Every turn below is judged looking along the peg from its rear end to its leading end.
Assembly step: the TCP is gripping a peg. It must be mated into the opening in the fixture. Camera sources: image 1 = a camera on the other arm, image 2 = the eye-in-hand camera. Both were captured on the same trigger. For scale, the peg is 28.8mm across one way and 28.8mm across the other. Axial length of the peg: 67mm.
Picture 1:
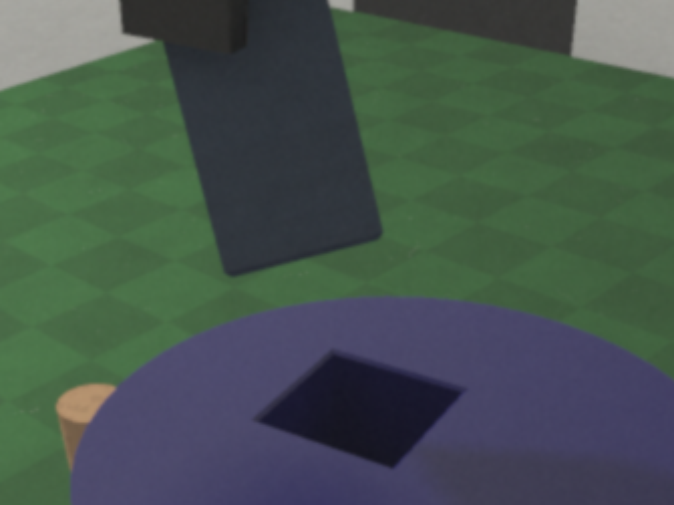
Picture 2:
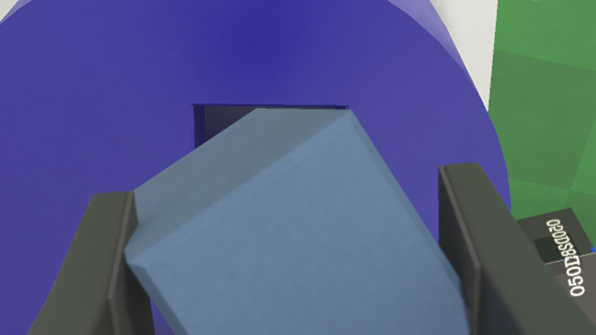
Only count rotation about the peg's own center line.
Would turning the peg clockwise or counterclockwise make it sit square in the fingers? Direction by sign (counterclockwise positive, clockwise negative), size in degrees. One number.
-29
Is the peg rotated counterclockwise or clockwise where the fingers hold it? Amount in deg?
29° counterclockwise
